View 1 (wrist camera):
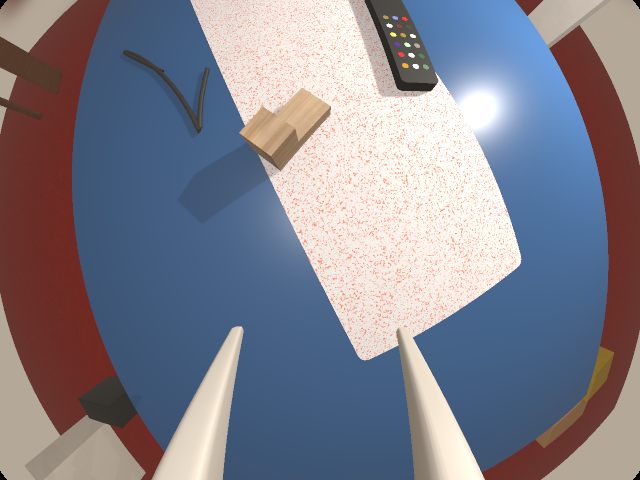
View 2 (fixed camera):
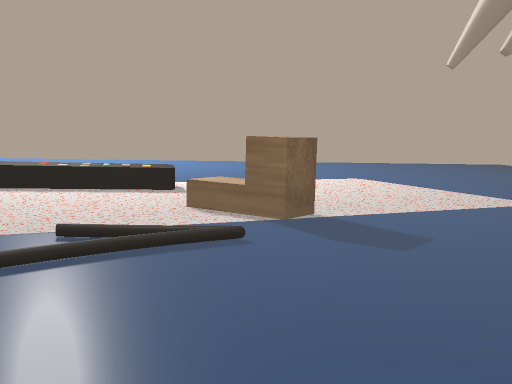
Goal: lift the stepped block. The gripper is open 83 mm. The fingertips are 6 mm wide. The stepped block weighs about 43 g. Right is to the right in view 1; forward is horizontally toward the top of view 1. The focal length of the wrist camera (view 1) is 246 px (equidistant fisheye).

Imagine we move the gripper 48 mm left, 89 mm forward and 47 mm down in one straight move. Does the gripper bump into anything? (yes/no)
no
